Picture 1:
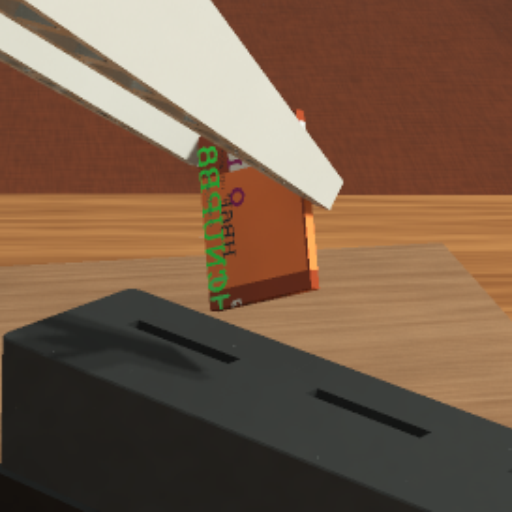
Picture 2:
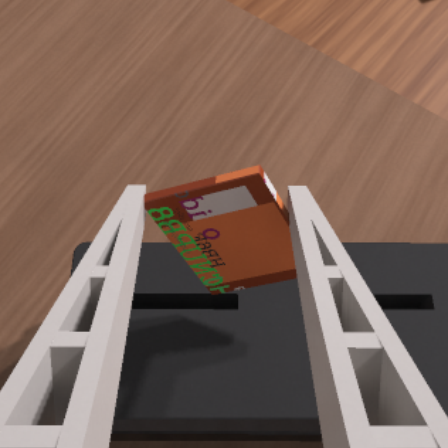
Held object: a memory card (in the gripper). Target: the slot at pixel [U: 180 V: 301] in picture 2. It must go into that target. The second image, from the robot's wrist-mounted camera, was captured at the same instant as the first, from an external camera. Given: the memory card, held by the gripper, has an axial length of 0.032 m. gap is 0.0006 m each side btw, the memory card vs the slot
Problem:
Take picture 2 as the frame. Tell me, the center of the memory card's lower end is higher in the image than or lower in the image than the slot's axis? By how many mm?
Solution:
Higher, 1 mm

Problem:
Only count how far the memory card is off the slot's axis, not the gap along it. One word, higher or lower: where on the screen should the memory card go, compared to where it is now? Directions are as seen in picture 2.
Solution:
lower

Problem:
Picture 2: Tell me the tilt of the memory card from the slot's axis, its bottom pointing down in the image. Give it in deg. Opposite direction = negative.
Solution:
17

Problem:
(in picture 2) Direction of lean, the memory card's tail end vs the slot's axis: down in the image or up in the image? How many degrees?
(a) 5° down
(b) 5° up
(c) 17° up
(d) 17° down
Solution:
c
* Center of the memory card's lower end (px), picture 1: [264, 300]
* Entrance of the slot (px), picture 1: [182, 341]
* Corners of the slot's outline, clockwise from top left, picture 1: [126, 324], [138, 319], [240, 358], [228, 363]
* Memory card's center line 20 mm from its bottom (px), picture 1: [254, 189]
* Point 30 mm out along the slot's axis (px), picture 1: [188, 184]
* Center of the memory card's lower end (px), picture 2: [265, 280]
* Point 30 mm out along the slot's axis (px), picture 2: [174, 260]
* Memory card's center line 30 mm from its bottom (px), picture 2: [203, 190]
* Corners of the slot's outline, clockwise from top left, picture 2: [124, 293], [237, 293], [238, 309], [123, 309]
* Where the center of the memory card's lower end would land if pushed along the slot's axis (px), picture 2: [262, 296]
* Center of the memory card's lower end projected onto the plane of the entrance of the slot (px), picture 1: [261, 368]

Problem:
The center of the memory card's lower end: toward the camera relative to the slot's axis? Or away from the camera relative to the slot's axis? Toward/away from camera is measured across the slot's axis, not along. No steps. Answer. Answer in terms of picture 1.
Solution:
Toward

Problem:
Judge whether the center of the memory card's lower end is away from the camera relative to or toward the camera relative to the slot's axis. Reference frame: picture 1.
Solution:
Toward
